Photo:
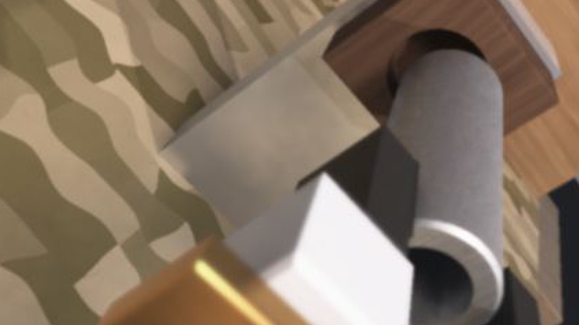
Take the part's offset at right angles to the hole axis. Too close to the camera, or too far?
Too far.
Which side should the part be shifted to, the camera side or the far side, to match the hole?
The camera side, 3.0 mm.
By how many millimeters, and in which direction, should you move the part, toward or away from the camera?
3.0 mm toward the camera
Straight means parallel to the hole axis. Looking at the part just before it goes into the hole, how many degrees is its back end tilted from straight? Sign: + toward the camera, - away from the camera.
-2°
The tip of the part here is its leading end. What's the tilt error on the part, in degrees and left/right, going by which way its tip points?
2° right
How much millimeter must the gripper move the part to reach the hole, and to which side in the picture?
4.4 mm to the left
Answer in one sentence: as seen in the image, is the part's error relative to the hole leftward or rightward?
Its error is rightward.
